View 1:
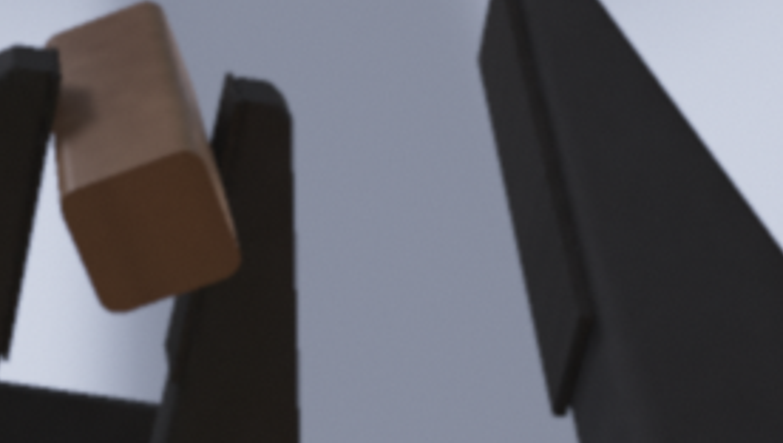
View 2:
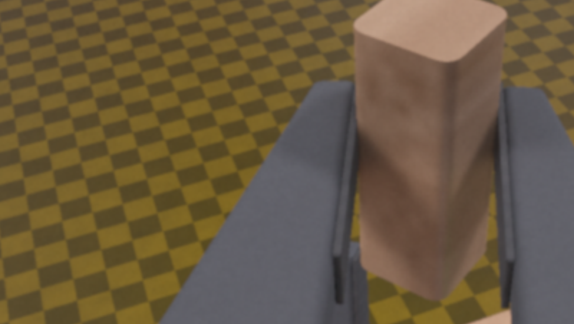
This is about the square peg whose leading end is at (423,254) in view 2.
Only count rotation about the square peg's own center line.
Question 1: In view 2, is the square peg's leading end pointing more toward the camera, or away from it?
away
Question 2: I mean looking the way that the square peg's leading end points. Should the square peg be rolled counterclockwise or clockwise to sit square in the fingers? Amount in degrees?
counterclockwise, 30.8°
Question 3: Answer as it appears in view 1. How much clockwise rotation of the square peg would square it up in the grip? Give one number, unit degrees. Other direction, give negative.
30.8
